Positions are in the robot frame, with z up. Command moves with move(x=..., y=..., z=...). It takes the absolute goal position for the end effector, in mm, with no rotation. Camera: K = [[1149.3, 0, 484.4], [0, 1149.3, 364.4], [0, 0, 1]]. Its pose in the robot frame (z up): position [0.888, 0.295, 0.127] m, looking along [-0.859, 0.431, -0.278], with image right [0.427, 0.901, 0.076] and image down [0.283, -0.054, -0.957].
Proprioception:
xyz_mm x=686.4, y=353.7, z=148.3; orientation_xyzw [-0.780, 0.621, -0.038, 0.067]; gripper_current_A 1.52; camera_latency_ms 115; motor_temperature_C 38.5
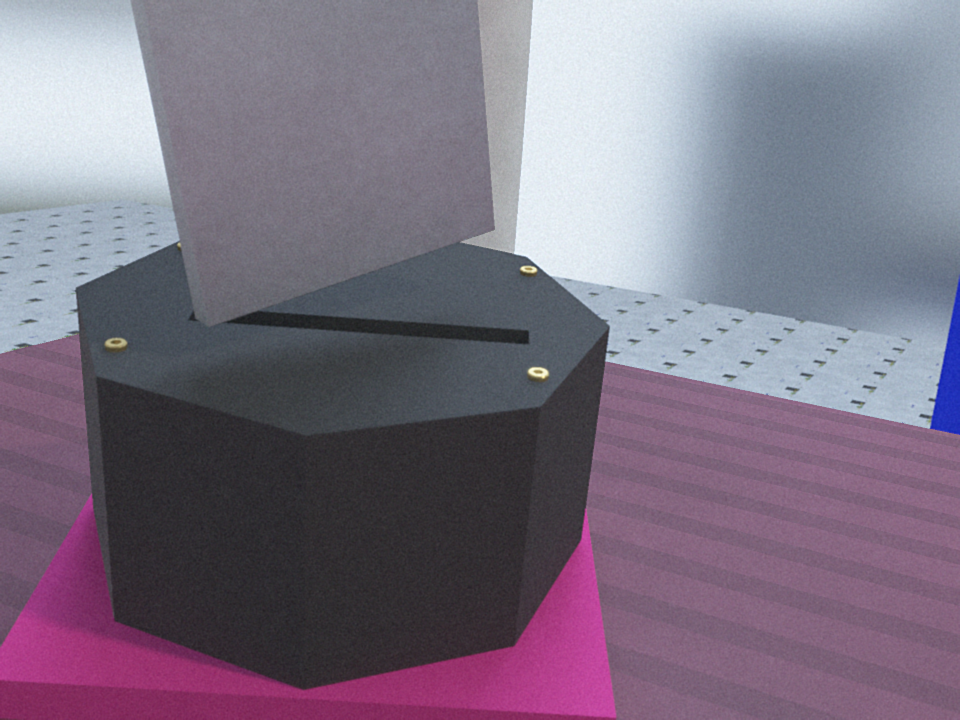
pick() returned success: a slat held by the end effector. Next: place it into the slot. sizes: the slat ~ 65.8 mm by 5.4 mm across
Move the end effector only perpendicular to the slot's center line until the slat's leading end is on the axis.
move(x=686.7, y=355.1, z=148.4)
